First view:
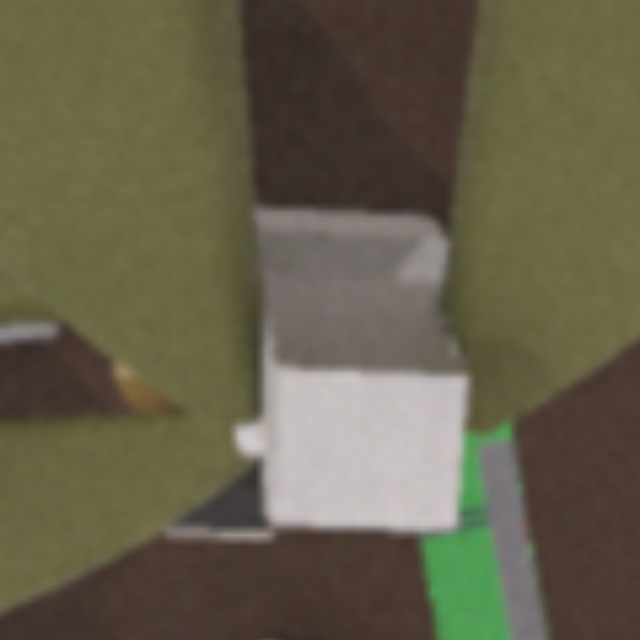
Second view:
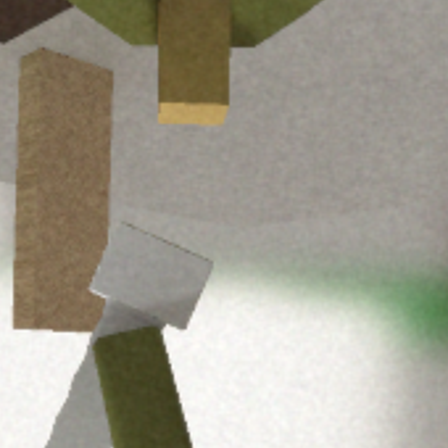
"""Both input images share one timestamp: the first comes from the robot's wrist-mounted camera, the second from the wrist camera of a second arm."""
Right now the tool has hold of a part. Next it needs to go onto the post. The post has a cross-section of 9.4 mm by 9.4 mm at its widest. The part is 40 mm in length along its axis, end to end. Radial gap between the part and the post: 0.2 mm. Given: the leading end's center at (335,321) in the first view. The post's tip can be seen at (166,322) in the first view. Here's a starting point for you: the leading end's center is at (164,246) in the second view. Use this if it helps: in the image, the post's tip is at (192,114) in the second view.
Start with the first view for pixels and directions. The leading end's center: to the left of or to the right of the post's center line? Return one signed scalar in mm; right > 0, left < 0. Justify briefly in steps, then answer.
Leading end at (335,321), post at (166,322)
Gap along the axis ≈ 16.4 mm
Pushed straight on, it lands at (331,364)
Its miss has a component of 163.8 px right
Scale that way ≈ 11.22 px/mm
Offset = 163.8 / 11.22 = 14.6 mm
Final answer: +14.6
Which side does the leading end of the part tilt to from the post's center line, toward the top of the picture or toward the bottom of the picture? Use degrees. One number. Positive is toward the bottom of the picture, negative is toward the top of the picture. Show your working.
Leading end at (335,321)
30 mm back along its center line: (358,410)
If it were straight, that would be at (344,206)
The difference has a component of 194.7 px toward the bottom of the picture
At about 16.73 px/mm, that's 194.7 / 16.73 = 11.6 mm
Its tail end leans asin(11.6 / 30) = 23° that way, so its leading end points toward the top of the picture
Final answer: -23
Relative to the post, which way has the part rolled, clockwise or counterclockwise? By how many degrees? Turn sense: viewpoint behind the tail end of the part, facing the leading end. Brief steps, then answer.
Across its leading end, its midline runs from (236,316) to (432,325)
Matched to the post, that would run from (236,318) to (432,323)
So it's rolled about 1° clockwise
Final answer: 1° clockwise
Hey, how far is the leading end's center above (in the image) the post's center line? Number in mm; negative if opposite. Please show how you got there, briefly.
Leading end at (335,321), post at (166,322)
Gap along the axis ≈ 16.4 mm
Pushed straight on, it lands at (331,364)
Its miss has a component of 40.5 px toward the bottom of the picture
Scale that way ≈ 11.95 px/mm
Offset = 40.5 / 11.95 = 3.4 mm
Final answer: -3.4
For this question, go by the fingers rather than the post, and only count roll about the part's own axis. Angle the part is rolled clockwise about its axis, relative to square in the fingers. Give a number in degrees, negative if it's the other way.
+1
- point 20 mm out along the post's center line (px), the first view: (146,260)
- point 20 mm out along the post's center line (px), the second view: (191,257)
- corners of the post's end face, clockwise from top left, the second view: (159,102), (229,105), (222,125), (157,123)
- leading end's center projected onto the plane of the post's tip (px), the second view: (165,142)
